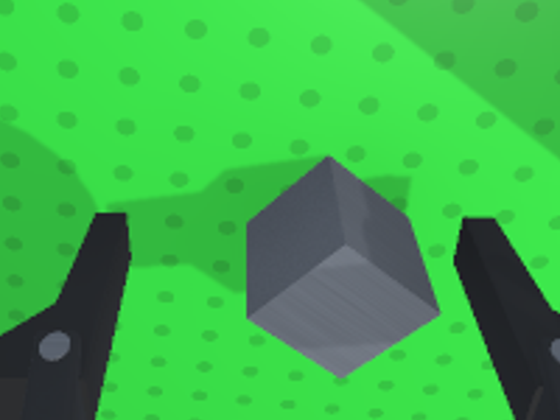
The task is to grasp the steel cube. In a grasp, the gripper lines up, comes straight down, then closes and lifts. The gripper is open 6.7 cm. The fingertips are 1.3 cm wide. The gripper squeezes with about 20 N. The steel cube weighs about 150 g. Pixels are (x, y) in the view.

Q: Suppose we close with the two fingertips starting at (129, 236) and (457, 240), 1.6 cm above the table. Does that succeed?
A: No
